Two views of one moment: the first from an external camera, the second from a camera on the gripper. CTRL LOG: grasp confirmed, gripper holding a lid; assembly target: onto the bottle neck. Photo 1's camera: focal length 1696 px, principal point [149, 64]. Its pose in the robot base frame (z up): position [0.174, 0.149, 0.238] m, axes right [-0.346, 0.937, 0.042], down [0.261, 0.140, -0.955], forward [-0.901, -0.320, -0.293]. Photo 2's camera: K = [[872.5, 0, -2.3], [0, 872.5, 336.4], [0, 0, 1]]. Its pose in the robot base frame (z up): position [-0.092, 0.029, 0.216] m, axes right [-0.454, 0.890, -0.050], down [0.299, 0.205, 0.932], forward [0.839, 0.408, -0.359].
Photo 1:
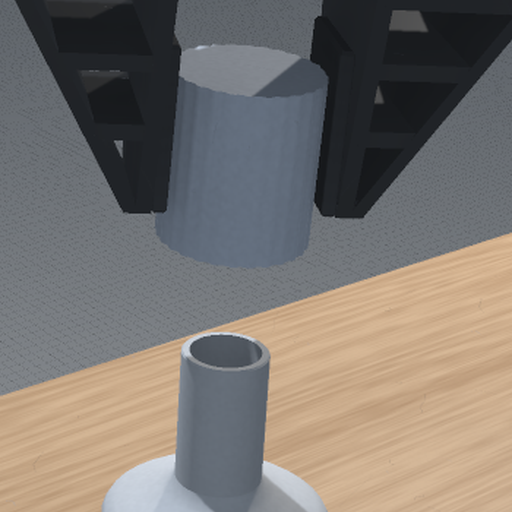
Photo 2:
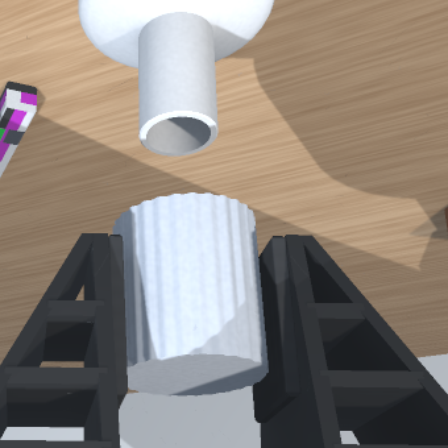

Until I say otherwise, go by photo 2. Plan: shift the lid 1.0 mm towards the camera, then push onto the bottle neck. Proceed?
Not yet. That move goes the wrong way. Swing the lid's rear end 2° towards the camera, pivoting on its leading end. Move the lid 1.0 mm away from the camera. Then push it straight on.
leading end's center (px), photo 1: [231, 234]
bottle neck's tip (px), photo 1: [225, 350]
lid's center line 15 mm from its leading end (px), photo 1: [243, 118]
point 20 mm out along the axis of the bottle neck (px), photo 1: [235, 199]
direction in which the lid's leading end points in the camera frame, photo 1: [-0.08, 0.94, 0.32]
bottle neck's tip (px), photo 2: [178, 135]
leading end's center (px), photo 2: [182, 226]
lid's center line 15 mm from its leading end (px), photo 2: [189, 331]
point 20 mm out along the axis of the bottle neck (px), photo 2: [181, 262]
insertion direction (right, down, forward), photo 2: [0.05, -0.93, 0.36]
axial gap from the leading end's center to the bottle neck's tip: 15.1 mm
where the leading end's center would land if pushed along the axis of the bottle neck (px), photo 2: [180, 131]
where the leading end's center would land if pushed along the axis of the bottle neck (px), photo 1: [224, 347]
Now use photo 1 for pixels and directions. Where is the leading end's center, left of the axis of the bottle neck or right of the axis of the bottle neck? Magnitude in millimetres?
0.2 mm left
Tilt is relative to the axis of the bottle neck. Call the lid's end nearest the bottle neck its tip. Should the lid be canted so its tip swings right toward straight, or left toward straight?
Right
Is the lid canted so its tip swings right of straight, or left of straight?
Left
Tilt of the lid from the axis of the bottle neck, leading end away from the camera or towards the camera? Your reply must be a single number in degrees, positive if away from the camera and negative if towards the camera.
2
